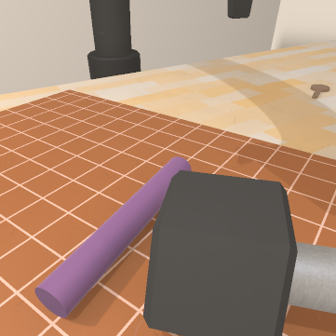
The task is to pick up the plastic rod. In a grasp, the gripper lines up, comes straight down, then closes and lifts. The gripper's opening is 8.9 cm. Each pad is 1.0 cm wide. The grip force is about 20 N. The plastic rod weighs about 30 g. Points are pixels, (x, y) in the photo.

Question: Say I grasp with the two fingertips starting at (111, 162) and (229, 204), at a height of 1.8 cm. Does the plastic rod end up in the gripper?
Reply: No
